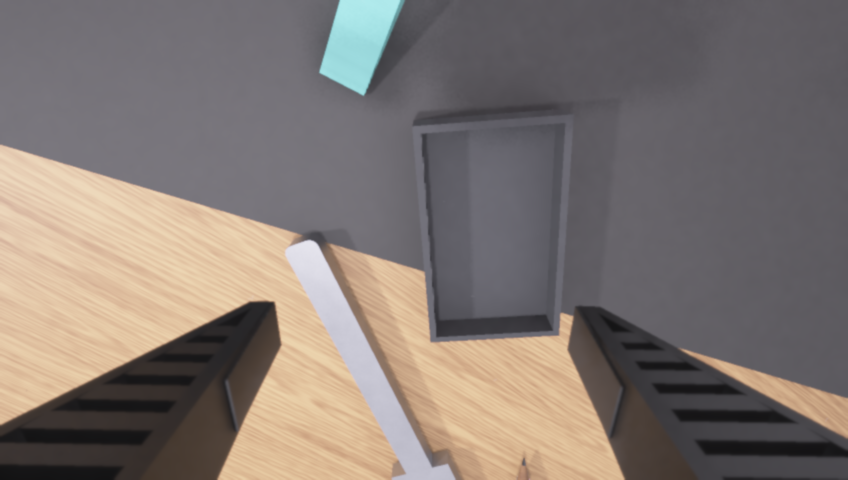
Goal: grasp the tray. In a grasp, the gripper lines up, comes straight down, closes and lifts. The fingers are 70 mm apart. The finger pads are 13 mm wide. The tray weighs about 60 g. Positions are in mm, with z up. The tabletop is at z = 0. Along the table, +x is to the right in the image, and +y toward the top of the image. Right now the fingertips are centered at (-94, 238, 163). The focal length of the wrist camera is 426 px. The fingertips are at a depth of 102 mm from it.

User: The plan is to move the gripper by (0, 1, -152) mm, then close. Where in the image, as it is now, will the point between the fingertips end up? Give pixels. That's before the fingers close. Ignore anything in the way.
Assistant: (426, 164)

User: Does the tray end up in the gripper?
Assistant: Yes.

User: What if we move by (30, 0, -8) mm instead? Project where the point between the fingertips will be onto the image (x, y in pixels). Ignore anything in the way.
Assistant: (541, 308)

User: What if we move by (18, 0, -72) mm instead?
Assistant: (472, 217)
